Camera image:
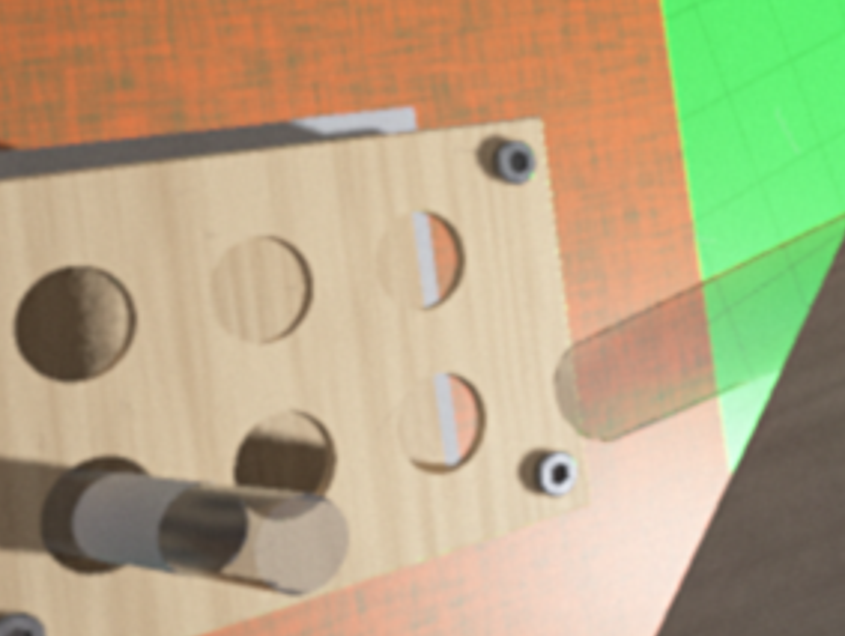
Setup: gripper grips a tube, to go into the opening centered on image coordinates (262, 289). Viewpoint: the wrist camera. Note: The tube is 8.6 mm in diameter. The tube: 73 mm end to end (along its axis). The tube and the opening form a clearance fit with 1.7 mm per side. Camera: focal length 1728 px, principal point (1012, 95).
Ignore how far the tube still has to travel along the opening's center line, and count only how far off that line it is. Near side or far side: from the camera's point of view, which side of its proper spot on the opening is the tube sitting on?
Near side

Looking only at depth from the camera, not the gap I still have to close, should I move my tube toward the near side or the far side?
Toward the far side.

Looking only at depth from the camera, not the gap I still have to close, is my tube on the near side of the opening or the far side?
It's on the near side.

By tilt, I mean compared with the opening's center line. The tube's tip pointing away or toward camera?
toward

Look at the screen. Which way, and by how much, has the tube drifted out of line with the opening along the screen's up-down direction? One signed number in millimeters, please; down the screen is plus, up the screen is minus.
+9.8 mm

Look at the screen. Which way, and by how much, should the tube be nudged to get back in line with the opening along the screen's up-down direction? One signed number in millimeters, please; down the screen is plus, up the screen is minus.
-9.8 mm

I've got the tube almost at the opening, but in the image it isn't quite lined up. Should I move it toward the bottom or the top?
top

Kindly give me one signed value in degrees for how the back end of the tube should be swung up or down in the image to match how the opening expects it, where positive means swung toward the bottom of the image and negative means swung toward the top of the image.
+18°

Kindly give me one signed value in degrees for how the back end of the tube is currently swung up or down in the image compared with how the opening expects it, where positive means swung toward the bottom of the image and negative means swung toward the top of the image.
-18°
